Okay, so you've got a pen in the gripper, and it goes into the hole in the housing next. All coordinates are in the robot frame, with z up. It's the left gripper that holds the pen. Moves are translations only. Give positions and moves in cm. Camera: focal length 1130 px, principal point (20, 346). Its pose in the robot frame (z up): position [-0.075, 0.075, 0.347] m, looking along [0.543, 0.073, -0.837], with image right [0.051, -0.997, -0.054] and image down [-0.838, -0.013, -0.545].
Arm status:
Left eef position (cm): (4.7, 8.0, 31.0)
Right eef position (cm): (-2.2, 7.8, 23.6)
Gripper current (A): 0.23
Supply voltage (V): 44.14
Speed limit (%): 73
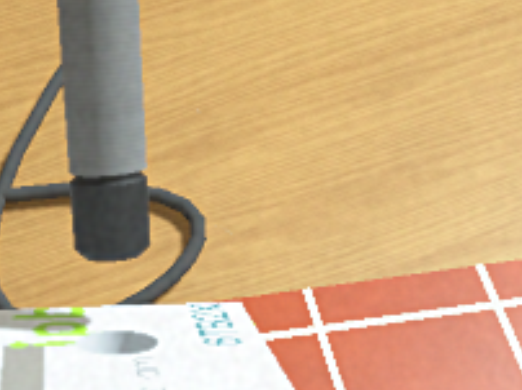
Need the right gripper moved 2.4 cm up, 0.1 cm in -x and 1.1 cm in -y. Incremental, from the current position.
(-0.1, -1.1, 2.4)
